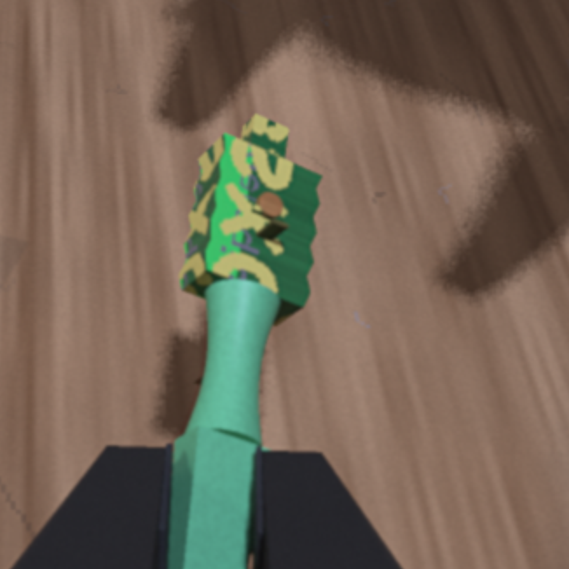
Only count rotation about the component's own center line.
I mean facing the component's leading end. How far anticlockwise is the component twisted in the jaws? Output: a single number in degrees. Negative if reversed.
27.9
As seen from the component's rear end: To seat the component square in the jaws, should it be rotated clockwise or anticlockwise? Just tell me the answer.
anticlockwise
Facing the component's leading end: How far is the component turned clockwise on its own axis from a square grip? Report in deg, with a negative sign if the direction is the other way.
-27.9
